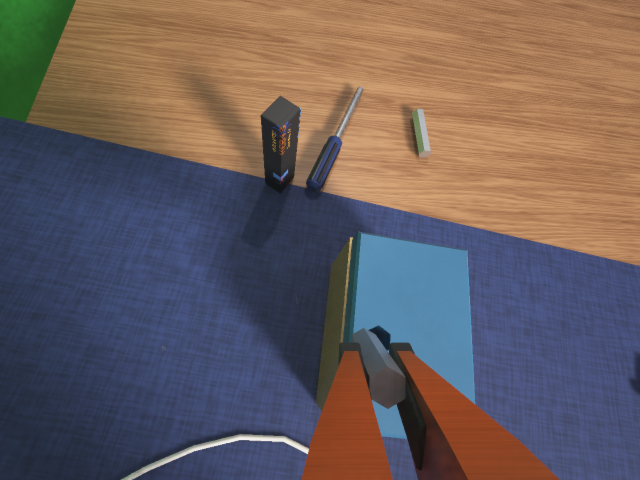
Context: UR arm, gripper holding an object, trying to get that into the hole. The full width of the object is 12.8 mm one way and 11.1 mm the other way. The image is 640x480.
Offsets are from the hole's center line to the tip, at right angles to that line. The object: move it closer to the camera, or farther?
Farther

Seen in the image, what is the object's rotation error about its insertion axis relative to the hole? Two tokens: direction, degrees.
anticlockwise 8

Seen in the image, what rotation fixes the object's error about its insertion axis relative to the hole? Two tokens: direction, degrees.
clockwise 8

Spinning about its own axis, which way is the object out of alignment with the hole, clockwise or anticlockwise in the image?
It's out anticlockwise.

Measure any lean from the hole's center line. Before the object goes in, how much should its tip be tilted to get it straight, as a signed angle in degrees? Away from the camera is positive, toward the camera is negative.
-9°

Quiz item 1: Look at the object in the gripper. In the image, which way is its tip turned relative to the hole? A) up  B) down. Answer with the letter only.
A
